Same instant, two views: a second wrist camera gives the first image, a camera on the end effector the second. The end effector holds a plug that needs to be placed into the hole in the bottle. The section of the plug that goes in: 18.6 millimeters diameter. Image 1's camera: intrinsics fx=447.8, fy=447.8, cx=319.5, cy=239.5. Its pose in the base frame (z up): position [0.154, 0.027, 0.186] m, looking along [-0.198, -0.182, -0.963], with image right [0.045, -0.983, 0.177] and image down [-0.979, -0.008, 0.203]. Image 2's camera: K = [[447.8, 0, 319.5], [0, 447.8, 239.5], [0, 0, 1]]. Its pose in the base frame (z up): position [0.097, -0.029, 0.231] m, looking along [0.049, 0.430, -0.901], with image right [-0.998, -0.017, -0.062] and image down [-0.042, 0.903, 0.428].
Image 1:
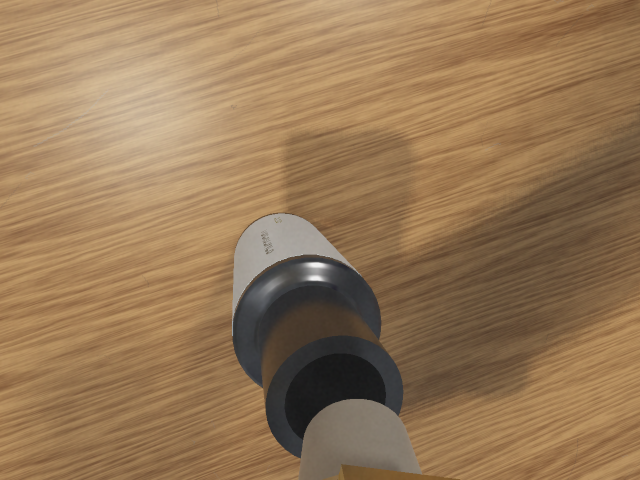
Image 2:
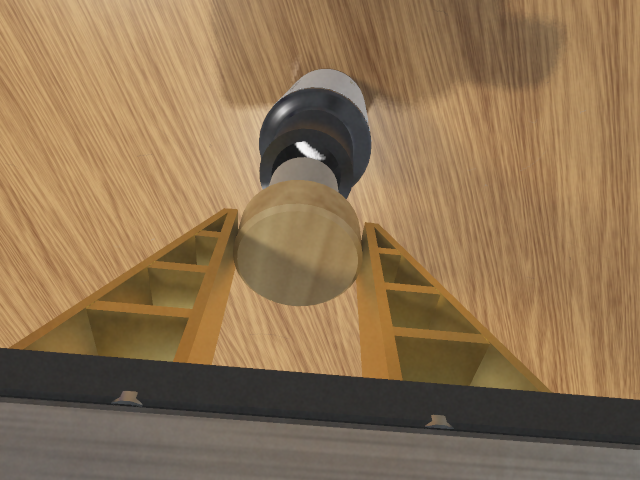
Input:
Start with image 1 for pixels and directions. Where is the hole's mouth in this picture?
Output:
(336, 401)

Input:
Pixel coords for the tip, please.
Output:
(355, 445)

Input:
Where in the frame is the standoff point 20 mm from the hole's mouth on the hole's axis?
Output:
(365, 477)

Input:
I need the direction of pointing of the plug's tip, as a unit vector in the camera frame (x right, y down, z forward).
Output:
[0.00, -0.25, 0.97]

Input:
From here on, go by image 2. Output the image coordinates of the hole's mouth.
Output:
(306, 176)

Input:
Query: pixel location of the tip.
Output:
(303, 188)

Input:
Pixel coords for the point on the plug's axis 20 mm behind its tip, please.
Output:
(300, 233)

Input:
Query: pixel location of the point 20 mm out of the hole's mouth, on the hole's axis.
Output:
(298, 201)

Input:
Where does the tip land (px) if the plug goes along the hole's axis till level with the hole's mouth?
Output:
(308, 174)

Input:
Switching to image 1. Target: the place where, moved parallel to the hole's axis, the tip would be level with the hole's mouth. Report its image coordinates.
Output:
(339, 403)

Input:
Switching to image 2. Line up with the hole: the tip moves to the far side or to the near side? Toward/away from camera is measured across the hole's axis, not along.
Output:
Far side

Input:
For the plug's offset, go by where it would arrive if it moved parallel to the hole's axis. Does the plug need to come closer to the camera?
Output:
No.

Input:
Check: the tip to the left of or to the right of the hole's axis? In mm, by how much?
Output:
0.3 mm right

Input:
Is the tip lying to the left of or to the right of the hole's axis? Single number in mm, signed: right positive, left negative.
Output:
0.3

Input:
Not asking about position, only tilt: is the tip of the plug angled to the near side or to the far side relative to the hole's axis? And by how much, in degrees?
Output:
8.9 degrees to the near side

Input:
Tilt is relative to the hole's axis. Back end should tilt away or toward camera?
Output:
toward

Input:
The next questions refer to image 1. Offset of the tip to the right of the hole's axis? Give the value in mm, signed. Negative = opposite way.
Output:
0.4

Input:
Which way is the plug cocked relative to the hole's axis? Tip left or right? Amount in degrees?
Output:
10.5 degrees right

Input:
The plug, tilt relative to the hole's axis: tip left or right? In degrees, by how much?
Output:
10.5 degrees right
